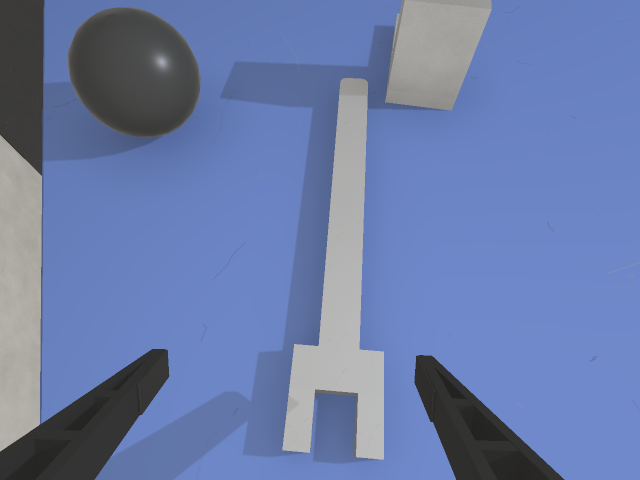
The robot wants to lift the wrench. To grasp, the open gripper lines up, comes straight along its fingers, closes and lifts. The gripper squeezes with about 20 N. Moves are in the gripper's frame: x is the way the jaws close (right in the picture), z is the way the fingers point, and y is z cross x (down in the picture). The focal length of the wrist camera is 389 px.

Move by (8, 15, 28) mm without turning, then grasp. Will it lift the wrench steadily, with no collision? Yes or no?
No
